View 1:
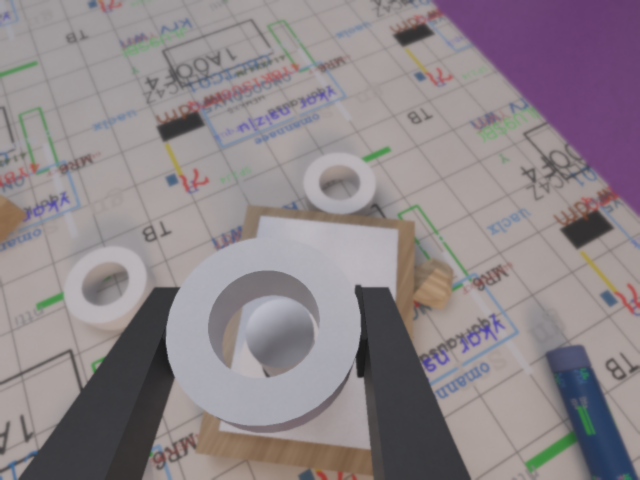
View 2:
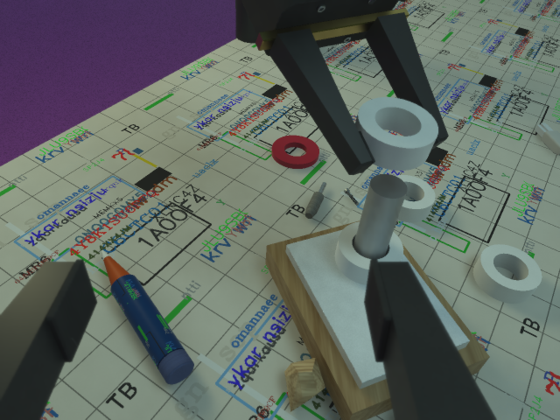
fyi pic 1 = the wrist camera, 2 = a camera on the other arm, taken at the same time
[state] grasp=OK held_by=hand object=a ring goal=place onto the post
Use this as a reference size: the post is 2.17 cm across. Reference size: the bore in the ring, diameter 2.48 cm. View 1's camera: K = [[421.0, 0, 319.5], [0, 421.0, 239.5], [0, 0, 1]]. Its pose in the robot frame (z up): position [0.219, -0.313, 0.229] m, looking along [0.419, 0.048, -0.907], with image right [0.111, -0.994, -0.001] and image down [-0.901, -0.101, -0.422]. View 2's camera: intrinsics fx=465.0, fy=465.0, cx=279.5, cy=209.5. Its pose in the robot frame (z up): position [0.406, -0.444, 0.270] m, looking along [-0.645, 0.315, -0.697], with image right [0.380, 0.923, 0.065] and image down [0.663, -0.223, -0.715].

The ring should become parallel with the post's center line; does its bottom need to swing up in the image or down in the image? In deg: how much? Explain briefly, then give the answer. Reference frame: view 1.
Bottom at (271, 341)
10 mm back along its center line: (267, 328)
If it were straight, that would be at (266, 332)
The difference has a component of 3.5 px up in the image
At about 4.27 px/mm, that's 3.5 / 4.27 = 0.8 mm
Its top leans asin(0.8 / 10) = 5° that way, so its bottom points down in the image
Answer: Up, 5°
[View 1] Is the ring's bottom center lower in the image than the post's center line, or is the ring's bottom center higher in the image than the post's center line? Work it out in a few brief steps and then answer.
Bottom at (271, 341), post at (279, 332)
Gap along the axis ≈ 24.7 mm
Pushed straight on, it lands at (279, 357)
Its miss has a component of 25.1 px down in the image
Scale that way ≈ 3.25 px/mm
Offset = 25.1 / 3.25 = 7.7 mm
Answer: Lower
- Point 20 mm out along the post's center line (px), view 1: (273, 315)
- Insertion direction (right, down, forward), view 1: [0.00, 0.42, 0.91]
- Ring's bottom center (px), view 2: (389, 144)
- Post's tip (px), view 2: (388, 185)
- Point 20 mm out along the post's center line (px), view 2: (397, 158)
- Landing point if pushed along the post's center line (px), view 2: (380, 178)
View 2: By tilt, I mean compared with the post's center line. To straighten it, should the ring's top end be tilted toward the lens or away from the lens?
Away from the lens, 3 degrees.
